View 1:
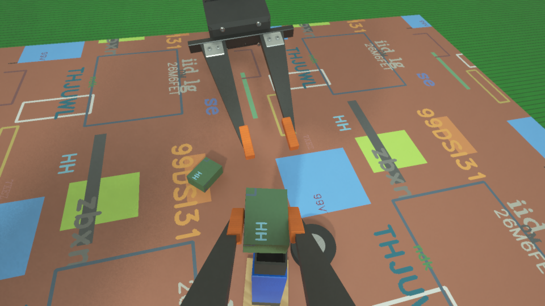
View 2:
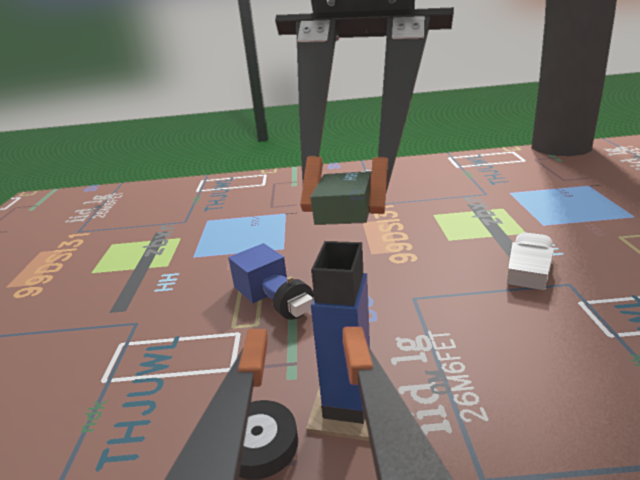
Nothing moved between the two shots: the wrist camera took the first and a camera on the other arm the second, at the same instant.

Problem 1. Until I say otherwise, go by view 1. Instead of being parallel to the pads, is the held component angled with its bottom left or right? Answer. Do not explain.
Left
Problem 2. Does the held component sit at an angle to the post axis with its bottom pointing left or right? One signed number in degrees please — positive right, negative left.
-3
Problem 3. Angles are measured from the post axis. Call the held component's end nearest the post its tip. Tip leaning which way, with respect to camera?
Away from the camera.
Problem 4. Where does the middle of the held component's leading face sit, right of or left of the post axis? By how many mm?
5 mm left
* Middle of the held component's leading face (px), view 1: [264, 224]
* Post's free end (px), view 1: [271, 241]
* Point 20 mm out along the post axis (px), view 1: [273, 228]
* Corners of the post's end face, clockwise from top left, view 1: [257, 220], [287, 221], [287, 265], [254, 263]
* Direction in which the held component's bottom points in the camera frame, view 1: [-0.10, 0.58, 0.81]
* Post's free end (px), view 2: [337, 255]
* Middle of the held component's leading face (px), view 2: [345, 210]
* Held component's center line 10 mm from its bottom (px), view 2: [343, 190]
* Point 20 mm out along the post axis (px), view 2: [335, 220]
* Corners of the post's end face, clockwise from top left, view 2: [324, 240], [362, 242], [352, 272], [310, 269]
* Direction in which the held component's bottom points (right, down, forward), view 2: [0.13, 0.90, 0.41]
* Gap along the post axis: 25 mm
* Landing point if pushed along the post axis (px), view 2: [348, 255]
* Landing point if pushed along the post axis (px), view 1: [263, 241]
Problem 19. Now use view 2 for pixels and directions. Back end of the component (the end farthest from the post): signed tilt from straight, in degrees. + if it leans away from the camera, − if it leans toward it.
3°
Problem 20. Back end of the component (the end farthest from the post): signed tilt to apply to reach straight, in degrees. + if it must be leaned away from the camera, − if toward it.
-3°
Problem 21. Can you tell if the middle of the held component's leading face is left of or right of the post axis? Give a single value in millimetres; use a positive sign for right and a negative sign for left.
5
